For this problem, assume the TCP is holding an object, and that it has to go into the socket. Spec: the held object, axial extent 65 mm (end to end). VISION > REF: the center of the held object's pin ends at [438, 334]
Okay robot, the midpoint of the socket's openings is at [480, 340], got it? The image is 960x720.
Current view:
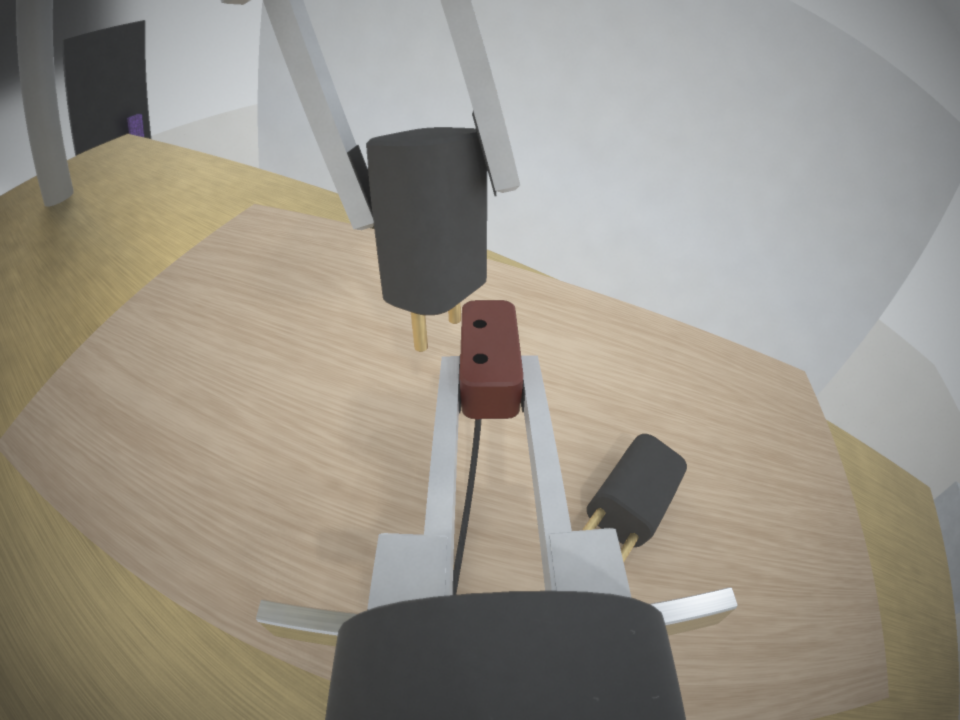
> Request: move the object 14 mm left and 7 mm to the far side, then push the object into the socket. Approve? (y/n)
No. That move goes the wrong way. Swing the object's back end 6° to the near side, pivoting on its leading end. Roll it 32° counterclockwise, as seen from its back end. Shift the object 14 mm right and 7 mm to the far side. Then slide it straight in.
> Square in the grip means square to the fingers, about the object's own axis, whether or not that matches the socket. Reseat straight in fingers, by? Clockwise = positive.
-29°
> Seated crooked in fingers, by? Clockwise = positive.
+29°
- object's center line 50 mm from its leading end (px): [430, 184]
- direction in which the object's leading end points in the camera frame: [0.00, 0.80, 0.60]
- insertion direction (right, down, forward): [0.00, 0.73, 0.69]
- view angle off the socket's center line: 49°
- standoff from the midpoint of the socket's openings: 9 mm
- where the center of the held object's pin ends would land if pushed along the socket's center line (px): [440, 355]
